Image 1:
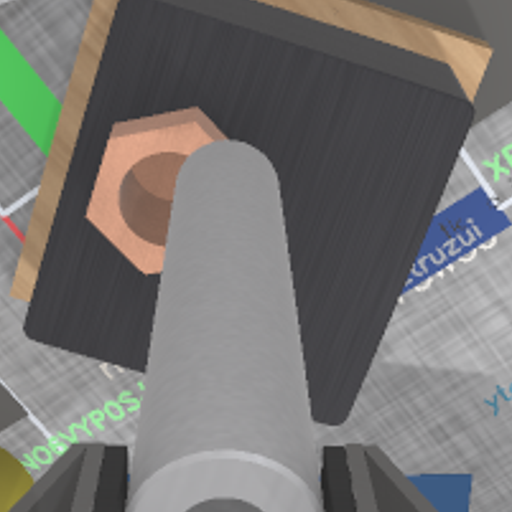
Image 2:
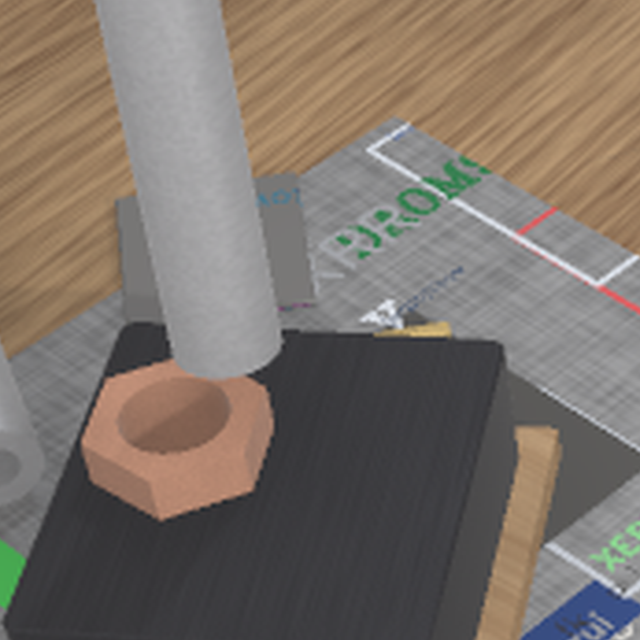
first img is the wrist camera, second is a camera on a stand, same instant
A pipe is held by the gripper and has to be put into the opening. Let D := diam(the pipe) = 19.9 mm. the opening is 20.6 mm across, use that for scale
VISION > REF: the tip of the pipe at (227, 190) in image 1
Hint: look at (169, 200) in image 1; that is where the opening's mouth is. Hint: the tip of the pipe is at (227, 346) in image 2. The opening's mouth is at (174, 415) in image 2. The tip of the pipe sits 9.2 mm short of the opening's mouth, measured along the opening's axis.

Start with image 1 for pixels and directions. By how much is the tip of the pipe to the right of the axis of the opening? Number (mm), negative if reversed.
11.0
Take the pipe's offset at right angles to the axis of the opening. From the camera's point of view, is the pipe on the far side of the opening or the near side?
The near side
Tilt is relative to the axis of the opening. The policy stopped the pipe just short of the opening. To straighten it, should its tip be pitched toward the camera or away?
Its tip should be pitched toward the camera.
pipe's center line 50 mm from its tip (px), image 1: (226, 277)
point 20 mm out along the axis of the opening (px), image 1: (162, 240)
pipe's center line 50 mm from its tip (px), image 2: (178, 107)
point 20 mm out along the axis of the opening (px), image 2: (152, 332)
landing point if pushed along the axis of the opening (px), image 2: (236, 383)
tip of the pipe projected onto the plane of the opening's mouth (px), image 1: (228, 173)
